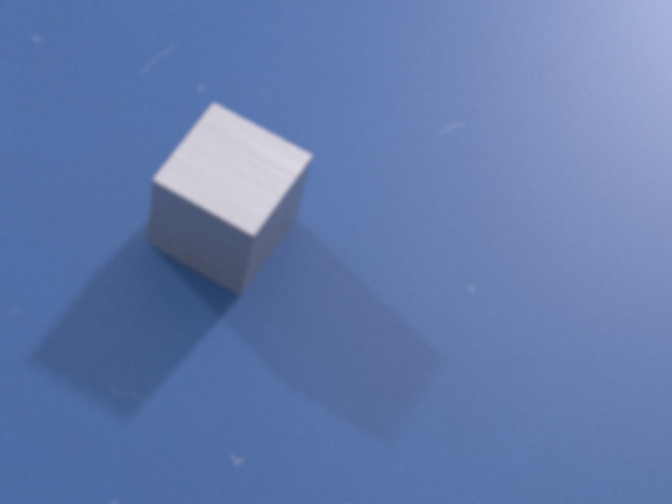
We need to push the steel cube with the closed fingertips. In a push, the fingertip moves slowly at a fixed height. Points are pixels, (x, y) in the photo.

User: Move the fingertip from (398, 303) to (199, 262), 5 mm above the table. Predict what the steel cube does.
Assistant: It slides, and turns clockwise by about 55° (seen from above).
